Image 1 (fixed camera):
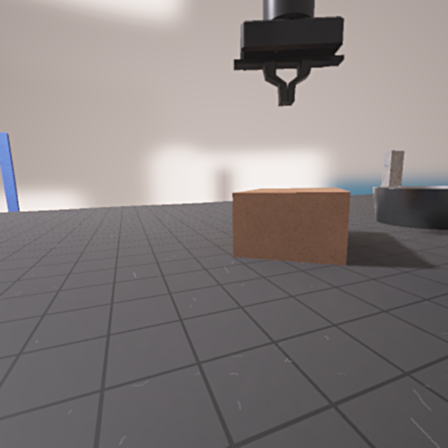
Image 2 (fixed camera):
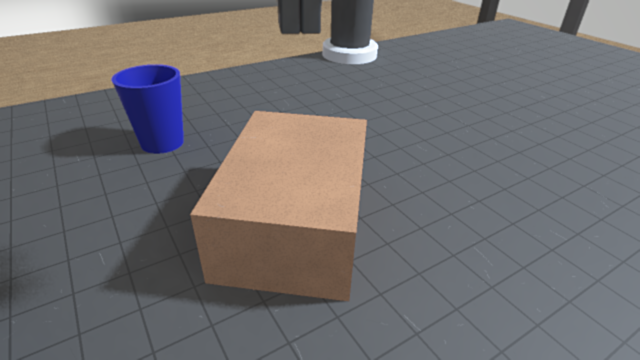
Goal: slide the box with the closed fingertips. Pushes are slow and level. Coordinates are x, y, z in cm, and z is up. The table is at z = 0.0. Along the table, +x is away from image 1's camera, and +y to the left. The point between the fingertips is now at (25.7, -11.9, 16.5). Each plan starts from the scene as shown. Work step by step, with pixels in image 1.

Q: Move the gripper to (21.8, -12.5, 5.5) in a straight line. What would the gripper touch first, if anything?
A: Path of the gripper's tip: (286, 103) to (297, 193)
Height above the table: 16.5 cm to 5.5 cm
After 11.2 cm, a finger hits the box at (291, 189).
Answer: The box

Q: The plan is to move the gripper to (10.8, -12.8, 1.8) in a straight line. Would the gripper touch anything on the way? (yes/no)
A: Path of the gripper's tip: (286, 103) to (340, 248)
Height above the table: 16.5 cm to 1.8 cm
After 15.0 cm, a finger hits the box at (324, 190).
Answer: yes

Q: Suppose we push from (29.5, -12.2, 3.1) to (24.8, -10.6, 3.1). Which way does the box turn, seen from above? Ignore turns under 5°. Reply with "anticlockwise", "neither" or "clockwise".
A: Center of mass: (291, 216)
Path: (280, 207) to (276, 211)
Looking along the push, its line passes 2.3 cm right of the center of mass.
Pushing on the right turns it counterclockwise.
Answer: anticlockwise

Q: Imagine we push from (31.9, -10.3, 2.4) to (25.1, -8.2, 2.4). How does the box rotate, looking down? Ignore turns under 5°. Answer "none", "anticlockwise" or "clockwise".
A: Center of mass: (291, 216)
Path: (264, 210) to (256, 216)
Looking along the push, its line passes 4.7 cm right of the center of mass.
Pushing on the right turns it counterclockwise.
Answer: anticlockwise

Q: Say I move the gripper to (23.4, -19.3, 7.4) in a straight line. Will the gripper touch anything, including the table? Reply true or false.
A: Path of the gripper's tip: (286, 103) to (349, 176)
Height above the table: 16.5 cm to 7.4 cm
Nothing is in the way.
Answer: false
